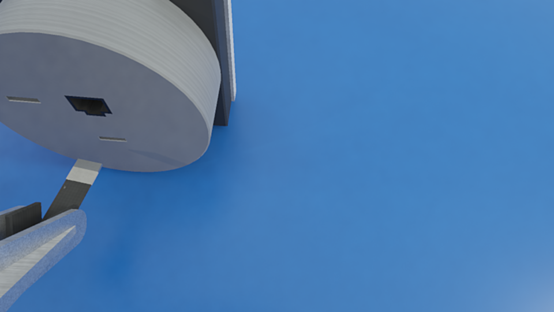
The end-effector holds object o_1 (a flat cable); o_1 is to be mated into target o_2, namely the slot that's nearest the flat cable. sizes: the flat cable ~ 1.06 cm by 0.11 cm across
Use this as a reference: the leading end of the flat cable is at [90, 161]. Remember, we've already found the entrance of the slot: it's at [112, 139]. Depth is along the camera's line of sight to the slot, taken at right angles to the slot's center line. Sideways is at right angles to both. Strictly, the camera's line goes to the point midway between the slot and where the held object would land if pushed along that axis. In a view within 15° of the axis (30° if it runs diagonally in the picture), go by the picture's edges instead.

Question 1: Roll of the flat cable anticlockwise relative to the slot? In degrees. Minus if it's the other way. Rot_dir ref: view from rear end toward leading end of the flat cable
-2
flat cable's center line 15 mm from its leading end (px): [72, 192]
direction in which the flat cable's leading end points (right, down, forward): [0.19, -0.84, 0.51]
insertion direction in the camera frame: [0.04, -0.86, 0.51]
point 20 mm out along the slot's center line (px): [98, 178]
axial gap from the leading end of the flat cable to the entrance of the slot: 12.5 mm
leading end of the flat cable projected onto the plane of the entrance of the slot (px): [99, 137]
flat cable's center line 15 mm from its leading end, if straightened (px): [78, 193]
